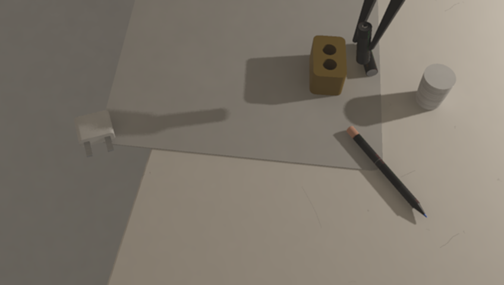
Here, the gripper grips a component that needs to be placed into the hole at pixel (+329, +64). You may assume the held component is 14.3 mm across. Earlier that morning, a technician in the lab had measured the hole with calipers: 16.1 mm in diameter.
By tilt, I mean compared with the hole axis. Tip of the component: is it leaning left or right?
Right.
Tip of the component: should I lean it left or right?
Left.
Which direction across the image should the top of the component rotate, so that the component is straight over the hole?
Right
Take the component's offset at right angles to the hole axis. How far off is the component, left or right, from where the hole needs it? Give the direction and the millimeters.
32.9 mm right
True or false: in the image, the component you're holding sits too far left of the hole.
False
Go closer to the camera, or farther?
Farther.
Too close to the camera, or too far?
Too close.
